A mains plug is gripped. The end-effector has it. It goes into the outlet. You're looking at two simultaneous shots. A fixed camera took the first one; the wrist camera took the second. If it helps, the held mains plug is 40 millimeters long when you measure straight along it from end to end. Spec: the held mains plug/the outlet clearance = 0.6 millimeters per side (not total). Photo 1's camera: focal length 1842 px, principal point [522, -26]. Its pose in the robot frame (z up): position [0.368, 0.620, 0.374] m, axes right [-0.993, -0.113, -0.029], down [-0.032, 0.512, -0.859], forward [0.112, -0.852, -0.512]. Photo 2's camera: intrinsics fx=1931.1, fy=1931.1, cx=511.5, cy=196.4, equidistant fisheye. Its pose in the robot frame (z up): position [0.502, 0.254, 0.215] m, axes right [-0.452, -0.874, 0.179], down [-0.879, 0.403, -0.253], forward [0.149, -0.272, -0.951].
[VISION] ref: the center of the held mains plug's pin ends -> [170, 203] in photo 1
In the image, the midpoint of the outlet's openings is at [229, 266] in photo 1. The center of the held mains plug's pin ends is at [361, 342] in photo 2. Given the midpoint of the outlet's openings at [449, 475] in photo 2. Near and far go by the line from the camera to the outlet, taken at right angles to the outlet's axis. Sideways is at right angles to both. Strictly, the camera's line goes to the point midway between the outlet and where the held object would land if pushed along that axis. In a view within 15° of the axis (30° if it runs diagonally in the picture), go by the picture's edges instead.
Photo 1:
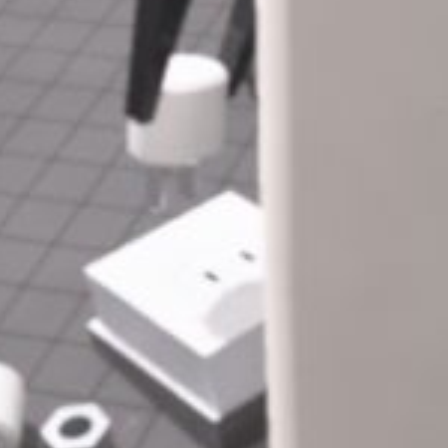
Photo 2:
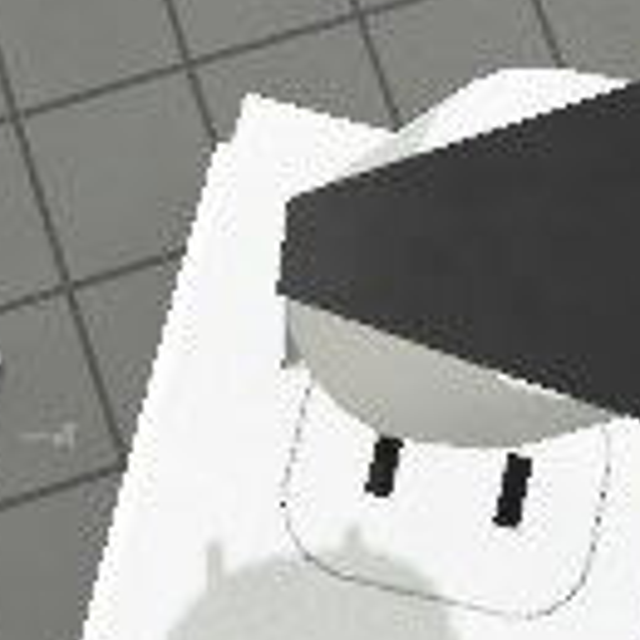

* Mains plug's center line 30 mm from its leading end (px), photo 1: [178, 102]
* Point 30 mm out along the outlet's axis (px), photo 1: [210, 178]
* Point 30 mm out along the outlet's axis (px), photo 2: [513, 395]
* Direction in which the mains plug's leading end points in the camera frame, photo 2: [-0.47, 0.25, 0.85]
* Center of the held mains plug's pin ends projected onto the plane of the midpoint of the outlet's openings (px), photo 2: [324, 424]
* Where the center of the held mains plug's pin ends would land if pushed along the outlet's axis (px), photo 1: [188, 284]
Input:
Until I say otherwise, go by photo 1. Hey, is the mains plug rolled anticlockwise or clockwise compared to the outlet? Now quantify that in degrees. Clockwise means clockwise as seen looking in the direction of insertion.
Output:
Anticlockwise, 13°
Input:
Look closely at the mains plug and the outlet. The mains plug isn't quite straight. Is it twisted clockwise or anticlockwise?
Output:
anticlockwise
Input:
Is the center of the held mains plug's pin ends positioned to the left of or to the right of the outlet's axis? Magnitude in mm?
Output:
Left, 12.2 mm
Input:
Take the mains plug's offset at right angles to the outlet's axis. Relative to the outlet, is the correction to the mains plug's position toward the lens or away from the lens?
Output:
Away from the lens
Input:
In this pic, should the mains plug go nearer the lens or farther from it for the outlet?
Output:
Farther
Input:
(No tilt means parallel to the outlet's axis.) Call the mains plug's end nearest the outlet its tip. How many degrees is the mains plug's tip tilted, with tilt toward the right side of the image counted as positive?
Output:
-15°
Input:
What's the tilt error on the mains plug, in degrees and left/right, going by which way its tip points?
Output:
15° left
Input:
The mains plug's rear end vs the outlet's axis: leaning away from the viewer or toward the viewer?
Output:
Away
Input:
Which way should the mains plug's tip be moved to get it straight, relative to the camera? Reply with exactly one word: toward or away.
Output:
away
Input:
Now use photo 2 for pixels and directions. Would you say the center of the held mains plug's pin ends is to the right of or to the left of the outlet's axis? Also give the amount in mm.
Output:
Left, 12.8 mm
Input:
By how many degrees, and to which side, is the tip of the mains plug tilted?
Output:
16° to the left
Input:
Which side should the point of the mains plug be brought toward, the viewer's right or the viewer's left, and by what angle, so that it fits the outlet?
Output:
The viewer's right, 16°
